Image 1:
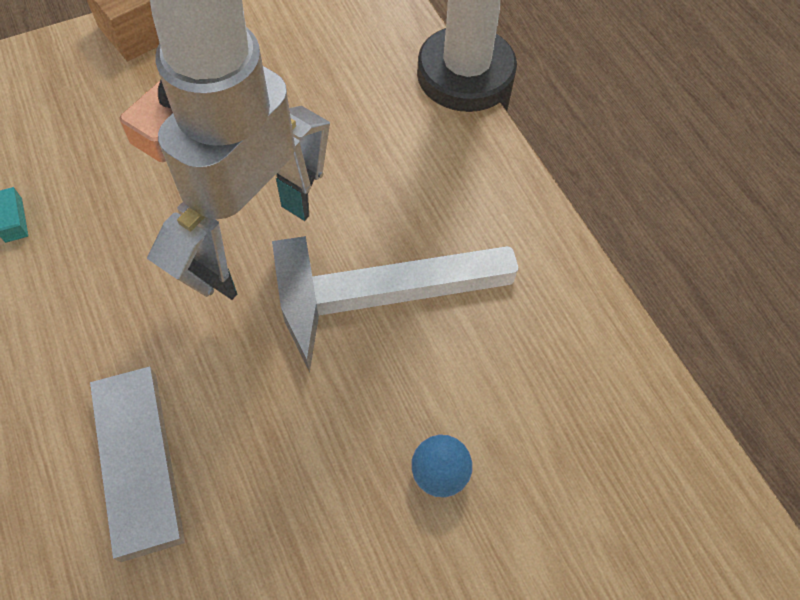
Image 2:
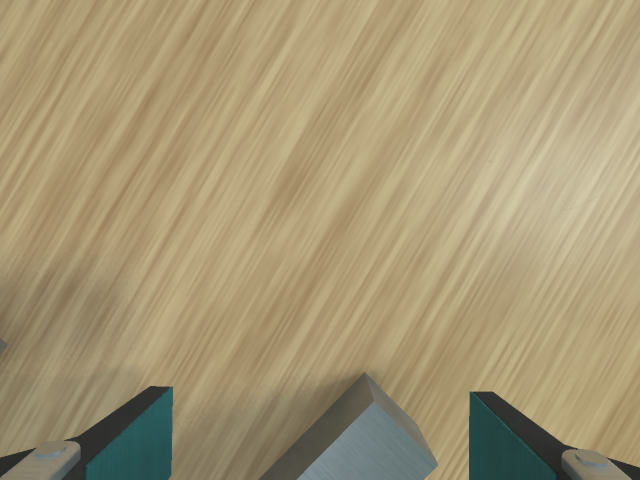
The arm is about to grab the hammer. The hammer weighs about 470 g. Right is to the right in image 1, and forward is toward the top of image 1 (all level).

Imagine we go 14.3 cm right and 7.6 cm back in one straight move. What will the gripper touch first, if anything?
Nothing
